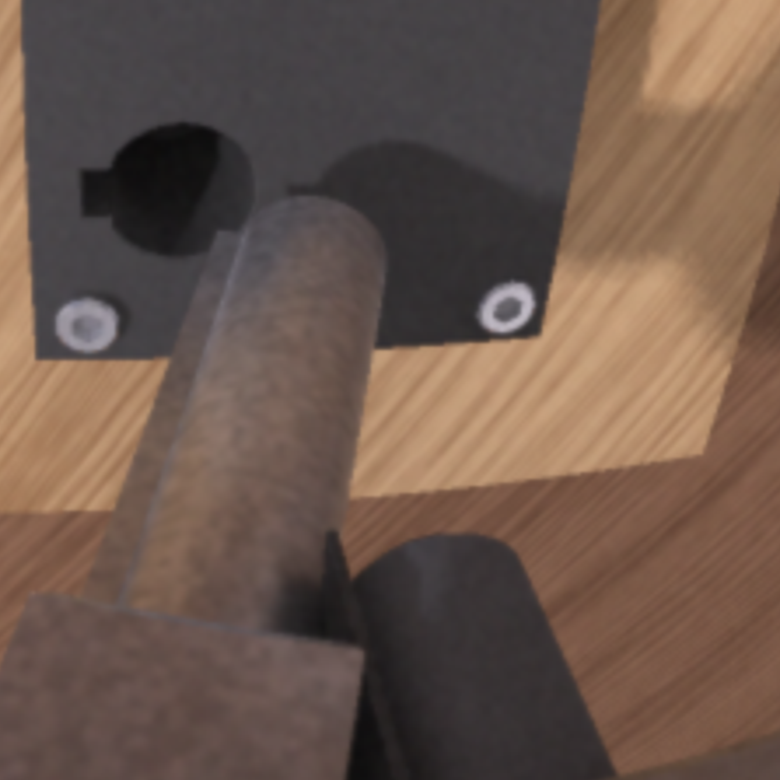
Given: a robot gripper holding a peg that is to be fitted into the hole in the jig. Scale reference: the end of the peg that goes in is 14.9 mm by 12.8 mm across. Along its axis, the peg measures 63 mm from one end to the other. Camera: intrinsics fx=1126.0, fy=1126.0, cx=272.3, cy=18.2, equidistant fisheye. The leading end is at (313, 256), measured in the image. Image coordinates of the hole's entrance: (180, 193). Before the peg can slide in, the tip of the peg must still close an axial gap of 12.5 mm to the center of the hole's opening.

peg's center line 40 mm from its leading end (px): (215, 642)
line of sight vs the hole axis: 29°
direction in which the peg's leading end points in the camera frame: [0.18, -0.42, 0.89]
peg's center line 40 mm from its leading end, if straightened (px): (435, 603)
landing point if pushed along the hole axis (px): (290, 189)
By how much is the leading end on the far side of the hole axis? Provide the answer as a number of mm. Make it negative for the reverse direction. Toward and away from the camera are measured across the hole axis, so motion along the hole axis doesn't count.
2.5
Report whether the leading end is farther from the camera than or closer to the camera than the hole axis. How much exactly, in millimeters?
farther, 2.5 mm
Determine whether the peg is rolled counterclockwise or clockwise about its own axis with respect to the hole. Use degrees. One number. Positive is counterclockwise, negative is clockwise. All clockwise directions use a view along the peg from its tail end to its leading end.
2
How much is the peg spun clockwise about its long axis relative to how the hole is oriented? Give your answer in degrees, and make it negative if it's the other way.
-2
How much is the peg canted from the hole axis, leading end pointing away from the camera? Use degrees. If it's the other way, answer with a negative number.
-2
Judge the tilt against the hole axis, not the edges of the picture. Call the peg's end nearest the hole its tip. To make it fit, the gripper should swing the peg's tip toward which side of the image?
Left
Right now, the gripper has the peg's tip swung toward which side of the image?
Right
